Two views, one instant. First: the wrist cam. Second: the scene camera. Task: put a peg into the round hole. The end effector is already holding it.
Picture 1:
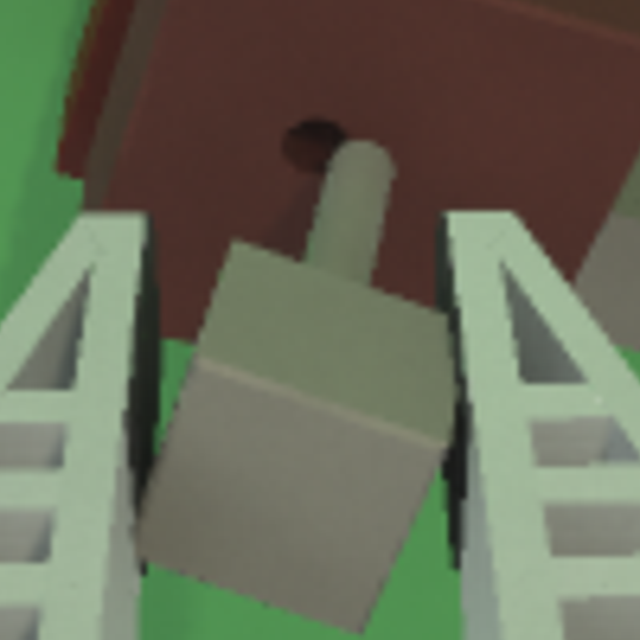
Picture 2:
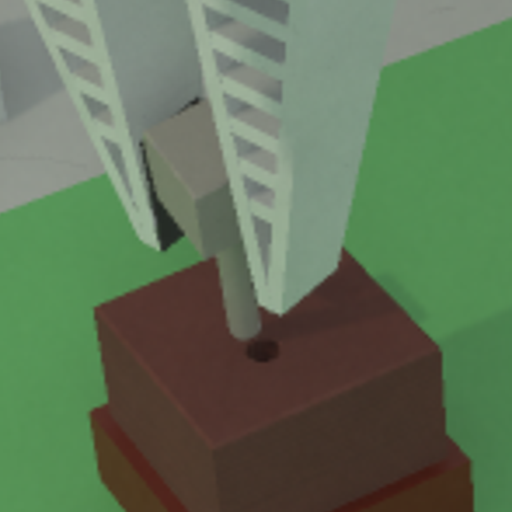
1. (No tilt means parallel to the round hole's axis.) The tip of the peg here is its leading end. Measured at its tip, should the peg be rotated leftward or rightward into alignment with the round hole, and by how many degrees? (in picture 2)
Leftward, 2°
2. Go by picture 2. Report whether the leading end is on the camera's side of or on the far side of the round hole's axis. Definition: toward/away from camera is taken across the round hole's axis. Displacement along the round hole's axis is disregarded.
far side
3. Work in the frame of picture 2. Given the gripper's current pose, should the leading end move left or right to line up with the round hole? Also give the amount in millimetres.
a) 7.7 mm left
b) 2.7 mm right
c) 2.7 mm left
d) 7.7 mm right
b
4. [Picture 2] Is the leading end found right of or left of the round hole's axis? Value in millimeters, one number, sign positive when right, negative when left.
-2.7
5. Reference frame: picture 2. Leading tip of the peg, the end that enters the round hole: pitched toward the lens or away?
Away
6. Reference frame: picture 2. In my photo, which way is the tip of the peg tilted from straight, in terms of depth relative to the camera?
Away from the camera
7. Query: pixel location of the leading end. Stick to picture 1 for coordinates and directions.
(361, 168)
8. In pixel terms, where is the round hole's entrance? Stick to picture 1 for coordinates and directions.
(316, 148)
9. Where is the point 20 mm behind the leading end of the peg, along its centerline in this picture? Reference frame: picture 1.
(333, 284)
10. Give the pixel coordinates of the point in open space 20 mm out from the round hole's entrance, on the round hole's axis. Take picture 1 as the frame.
(320, 296)
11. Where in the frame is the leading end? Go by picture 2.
(244, 326)
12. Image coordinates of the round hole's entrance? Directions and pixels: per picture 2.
(263, 349)
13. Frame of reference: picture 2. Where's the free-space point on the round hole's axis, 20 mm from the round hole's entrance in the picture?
(253, 258)
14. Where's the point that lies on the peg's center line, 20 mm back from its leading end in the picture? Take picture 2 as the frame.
(232, 253)
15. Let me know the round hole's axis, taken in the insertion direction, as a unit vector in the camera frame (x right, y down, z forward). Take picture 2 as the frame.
[0.11, 0.74, 0.66]
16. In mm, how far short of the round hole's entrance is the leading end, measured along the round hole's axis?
3.3 mm
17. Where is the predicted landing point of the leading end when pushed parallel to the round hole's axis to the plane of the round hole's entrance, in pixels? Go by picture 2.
(246, 341)
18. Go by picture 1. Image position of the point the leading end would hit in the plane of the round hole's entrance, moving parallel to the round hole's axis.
(360, 146)
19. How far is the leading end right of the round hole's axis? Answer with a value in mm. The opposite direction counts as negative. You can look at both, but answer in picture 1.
3.7
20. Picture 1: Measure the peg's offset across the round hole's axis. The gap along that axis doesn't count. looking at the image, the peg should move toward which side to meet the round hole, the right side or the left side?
the left side
